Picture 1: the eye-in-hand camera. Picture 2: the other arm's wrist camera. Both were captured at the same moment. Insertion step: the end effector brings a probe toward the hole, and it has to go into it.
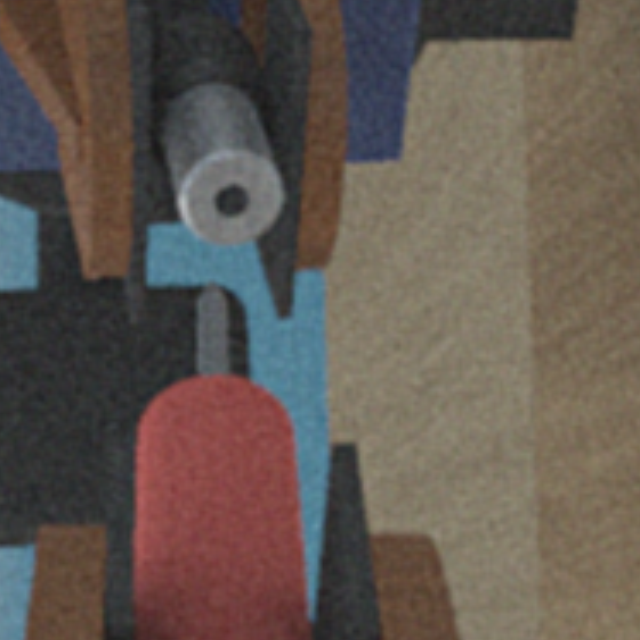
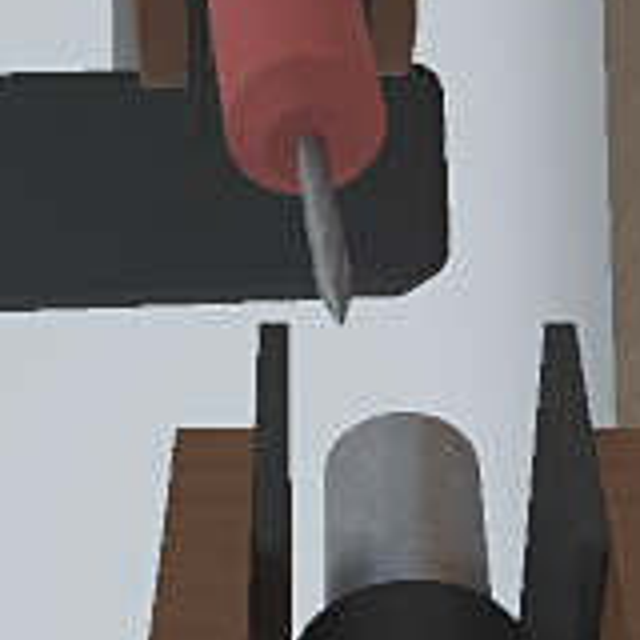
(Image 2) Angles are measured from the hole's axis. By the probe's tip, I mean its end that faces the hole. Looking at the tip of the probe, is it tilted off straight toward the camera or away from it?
Away

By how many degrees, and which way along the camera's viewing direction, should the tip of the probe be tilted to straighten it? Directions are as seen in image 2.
3° toward the camera

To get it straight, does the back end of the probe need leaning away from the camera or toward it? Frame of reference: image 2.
Away from the camera

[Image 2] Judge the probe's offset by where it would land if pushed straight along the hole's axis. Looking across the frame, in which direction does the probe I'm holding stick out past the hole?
To the left.

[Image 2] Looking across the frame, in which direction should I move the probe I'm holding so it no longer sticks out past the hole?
To the right.

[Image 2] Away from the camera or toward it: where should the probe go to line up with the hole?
Away from it

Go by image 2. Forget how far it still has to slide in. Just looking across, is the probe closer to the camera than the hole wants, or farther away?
closer

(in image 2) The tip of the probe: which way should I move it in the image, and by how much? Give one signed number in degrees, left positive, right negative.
6°

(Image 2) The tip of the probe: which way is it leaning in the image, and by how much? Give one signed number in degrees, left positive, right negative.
-6°

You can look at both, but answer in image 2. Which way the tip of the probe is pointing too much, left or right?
It points too much to the right.
